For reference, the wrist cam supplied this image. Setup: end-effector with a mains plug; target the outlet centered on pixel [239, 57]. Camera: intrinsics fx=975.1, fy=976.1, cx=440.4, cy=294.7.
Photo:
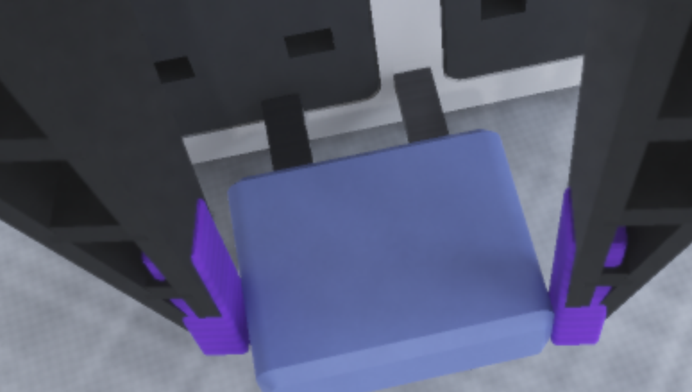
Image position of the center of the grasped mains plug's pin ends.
(347, 89)
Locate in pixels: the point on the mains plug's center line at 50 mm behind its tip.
(409, 363)
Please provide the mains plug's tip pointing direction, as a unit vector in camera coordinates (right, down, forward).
[-0.22, -0.88, 0.43]
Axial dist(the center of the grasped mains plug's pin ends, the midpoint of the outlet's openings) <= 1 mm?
Yes
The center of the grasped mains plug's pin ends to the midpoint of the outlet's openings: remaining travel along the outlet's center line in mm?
0.1 mm
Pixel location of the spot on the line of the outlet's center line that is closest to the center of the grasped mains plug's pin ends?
(239, 58)
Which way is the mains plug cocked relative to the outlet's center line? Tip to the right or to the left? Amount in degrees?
0°
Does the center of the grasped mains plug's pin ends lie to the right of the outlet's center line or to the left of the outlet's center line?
Right
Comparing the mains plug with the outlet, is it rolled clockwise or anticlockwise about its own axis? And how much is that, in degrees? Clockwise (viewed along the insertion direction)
0°
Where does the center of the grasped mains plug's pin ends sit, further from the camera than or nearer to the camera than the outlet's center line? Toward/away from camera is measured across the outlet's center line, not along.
Further
